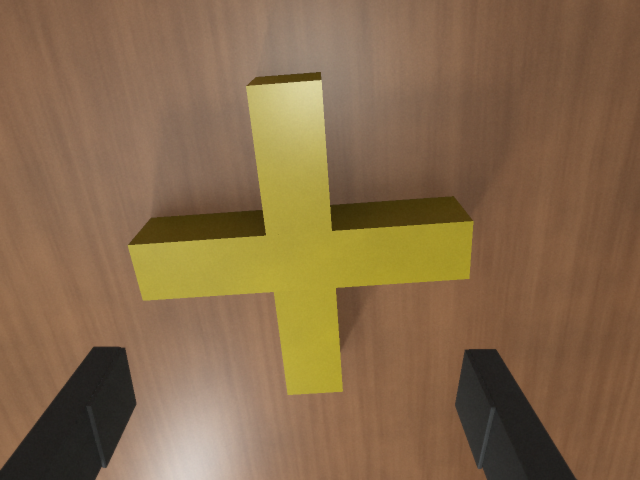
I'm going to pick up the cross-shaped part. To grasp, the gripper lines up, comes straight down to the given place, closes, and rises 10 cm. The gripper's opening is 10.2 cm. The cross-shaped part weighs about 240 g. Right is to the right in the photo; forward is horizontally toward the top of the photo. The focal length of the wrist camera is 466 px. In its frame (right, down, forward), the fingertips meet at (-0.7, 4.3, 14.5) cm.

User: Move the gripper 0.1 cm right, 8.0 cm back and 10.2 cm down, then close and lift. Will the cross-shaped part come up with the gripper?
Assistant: Yes.

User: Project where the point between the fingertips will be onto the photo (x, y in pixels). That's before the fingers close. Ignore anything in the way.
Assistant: (306, 362)
